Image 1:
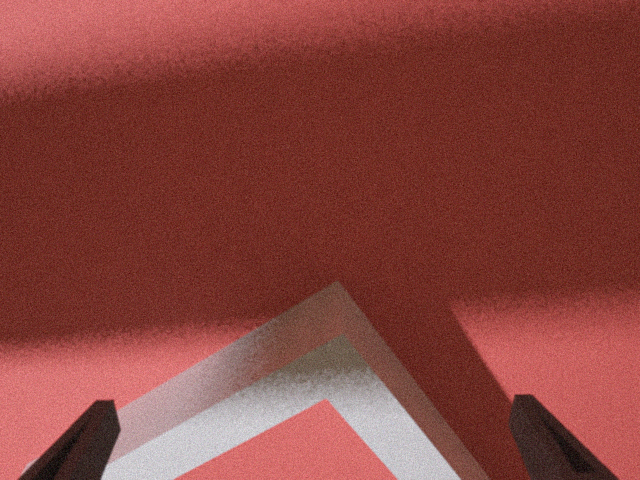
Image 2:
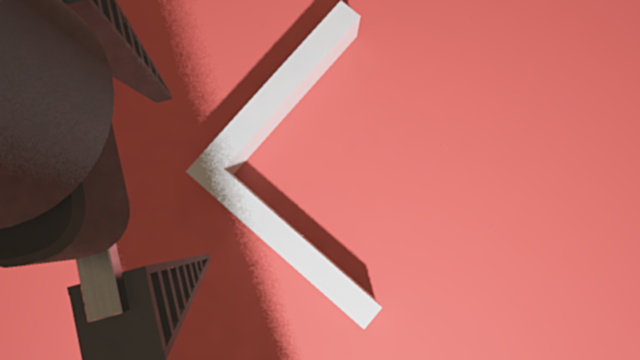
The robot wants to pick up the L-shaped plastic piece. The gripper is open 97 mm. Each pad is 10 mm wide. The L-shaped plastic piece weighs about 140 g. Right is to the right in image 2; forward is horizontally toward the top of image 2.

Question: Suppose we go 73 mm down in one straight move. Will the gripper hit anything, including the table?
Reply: Yes
